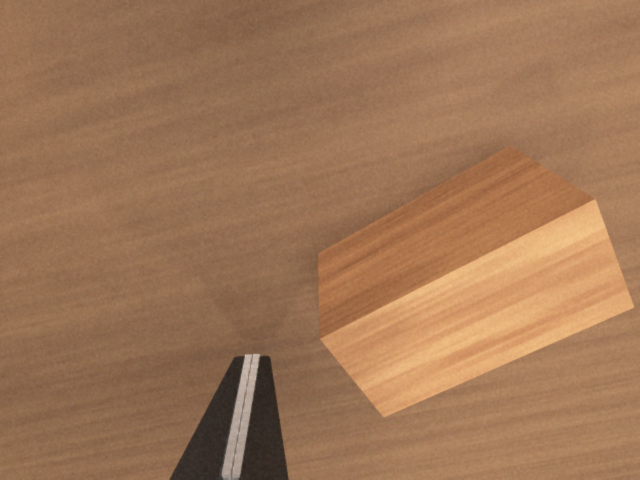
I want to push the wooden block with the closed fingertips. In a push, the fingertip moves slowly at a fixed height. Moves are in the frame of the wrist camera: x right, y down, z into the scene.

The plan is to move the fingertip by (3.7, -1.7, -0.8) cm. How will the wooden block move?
It slides, and turns counterclockwise by about 10° (seen from above).
